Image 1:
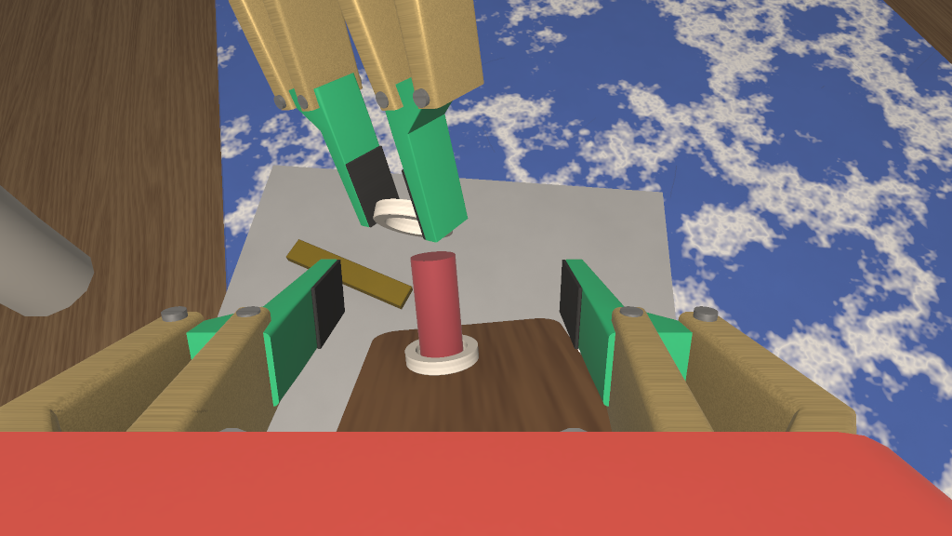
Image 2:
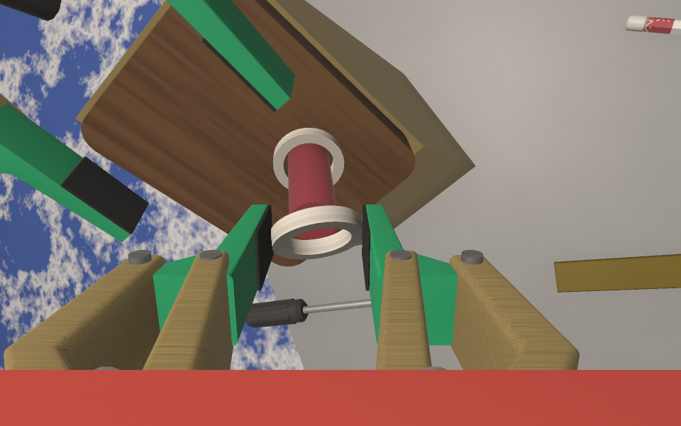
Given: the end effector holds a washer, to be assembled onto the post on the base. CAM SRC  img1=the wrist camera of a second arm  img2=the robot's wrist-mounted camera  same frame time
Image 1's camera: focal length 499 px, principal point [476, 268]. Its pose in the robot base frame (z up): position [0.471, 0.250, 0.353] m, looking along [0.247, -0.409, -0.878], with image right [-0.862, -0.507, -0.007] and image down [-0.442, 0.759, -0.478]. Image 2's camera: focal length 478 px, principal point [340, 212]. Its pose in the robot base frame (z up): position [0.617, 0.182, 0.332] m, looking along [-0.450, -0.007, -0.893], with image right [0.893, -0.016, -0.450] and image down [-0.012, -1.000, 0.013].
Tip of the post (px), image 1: [432, 256]
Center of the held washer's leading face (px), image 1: [413, 226]
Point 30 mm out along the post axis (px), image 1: [425, 175]
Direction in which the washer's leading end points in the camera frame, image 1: [-0.16, 0.97, -0.18]
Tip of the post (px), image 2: [314, 222]
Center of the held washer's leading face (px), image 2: [316, 226]
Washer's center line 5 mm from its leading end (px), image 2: [318, 241]
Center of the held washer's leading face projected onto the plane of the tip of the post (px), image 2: [314, 203]
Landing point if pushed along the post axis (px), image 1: [416, 260]
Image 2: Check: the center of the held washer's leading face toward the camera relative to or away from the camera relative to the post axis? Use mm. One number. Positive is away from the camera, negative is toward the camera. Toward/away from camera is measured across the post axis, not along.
-8
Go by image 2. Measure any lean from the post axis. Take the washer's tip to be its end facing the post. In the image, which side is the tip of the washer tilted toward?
Left
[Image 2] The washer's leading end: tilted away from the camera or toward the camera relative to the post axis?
Toward
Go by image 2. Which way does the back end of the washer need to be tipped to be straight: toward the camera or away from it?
The back end needs to be tipped toward the camera.
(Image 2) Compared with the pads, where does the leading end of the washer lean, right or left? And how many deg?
Left, 10 degrees
